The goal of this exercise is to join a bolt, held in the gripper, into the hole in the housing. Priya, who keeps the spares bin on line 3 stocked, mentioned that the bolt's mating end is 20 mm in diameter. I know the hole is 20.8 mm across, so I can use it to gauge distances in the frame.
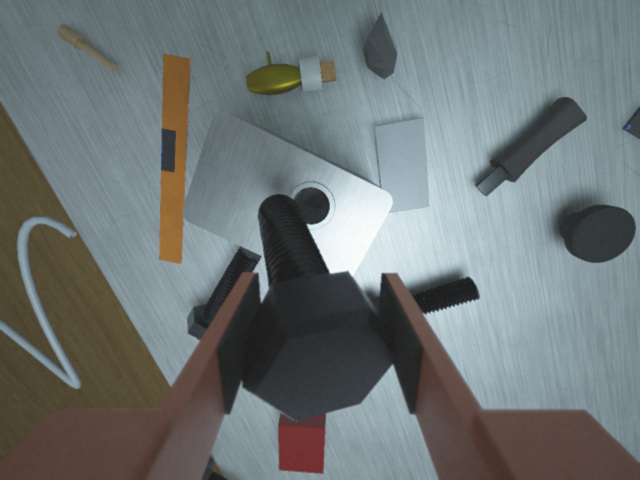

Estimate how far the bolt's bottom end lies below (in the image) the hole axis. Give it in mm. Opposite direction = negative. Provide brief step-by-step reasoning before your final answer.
Tip at (278, 213), hole at (311, 206)
Gap along the axis ≈ 23.2 mm
Pushed straight in, it lands at (286, 204)
Its miss has a component of 1.3 px up in the image
Scale that way ≈ 1.81 px/mm
Offset = 1.3 / 1.81 = 0.7 mm
=> -0.7
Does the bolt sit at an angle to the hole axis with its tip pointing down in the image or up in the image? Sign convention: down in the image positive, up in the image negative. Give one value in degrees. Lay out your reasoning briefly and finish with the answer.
Tip at (278, 213)
50 mm back along its center line: (297, 274)
If it were straight, that would be at (247, 245)
The difference has a component of 32.2 px down in the image
At about 3.0 px/mm, that's 32.2 / 3.0 = 10.7 mm
Its back end leans asin(10.7 / 50) = 12° that way, so its tip points up in the image
=> -12
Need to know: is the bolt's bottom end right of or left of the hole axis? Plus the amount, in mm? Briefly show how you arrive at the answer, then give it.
Tip at (278, 213), hole at (311, 206)
Gap along the axis ≈ 23.2 mm
Pushed straight in, it lands at (286, 204)
Its miss has a component of 24.2 px left
Scale that way ≈ 1.81 px/mm
Offset = 24.2 / 1.81 = 13.4 mm
=> left, 13.4 mm
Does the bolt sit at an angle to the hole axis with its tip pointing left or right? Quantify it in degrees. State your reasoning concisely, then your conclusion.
Tip at (278, 213)
50 mm back along its center line: (297, 274)
If it were straight, that would be at (247, 245)
The difference has a component of 46.6 px right
At about 3.16 px/mm, that's 46.6 / 3.16 = 14.7 mm
Its back end leans asin(14.7 / 50) = 17° that way, so its tip points left
=> left, 17°
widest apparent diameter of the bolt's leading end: 39 px
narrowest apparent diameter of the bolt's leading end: 35 px
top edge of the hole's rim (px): (310, 187)
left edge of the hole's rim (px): (292, 206)
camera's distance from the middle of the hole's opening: 15.7 cm
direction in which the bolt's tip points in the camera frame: [-0.24, -0.48, 0.84]
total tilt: 21°
